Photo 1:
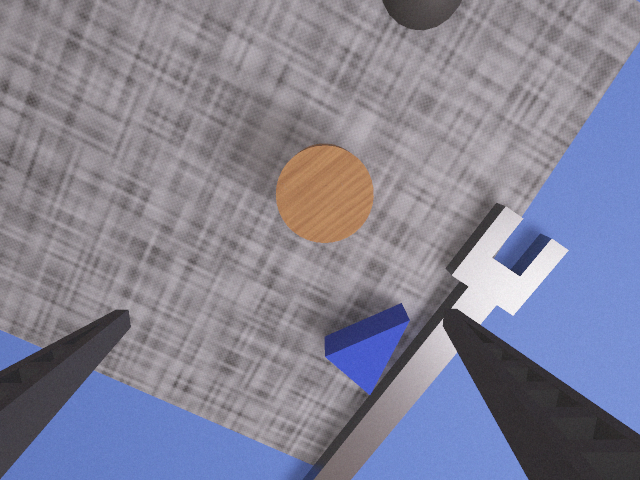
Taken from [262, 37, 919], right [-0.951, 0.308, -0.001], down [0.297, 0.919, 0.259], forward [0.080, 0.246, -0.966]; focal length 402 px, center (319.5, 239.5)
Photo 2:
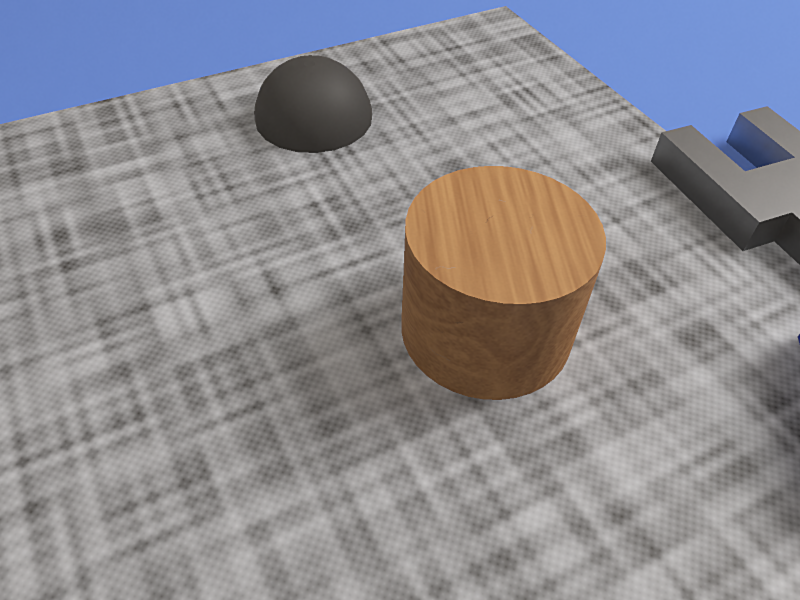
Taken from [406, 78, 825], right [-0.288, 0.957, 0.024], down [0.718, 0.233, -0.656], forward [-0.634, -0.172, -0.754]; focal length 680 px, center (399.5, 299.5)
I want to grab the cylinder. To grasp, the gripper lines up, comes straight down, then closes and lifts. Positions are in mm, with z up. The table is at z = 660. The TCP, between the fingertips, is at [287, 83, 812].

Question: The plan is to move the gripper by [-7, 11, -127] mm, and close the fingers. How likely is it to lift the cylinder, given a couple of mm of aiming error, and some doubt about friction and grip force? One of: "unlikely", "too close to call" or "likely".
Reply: unlikely
